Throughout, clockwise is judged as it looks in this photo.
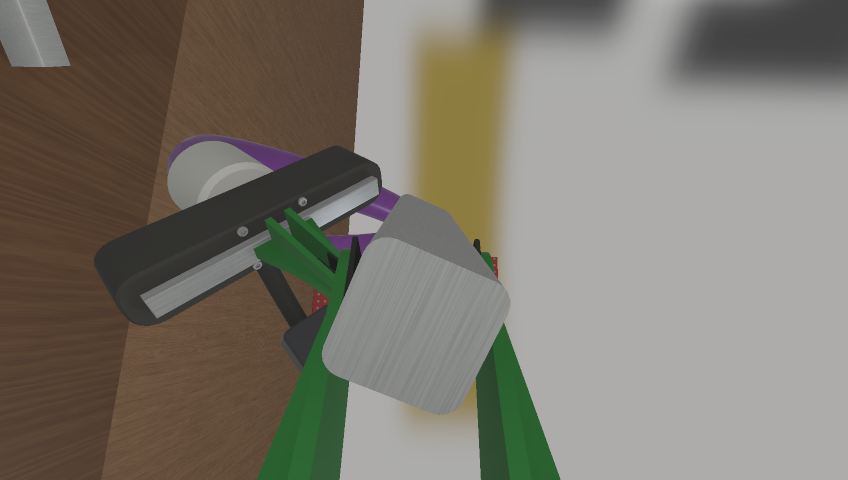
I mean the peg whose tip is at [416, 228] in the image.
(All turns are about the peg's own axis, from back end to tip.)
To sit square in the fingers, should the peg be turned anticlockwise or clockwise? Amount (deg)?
anticlockwise, 22.4 degrees
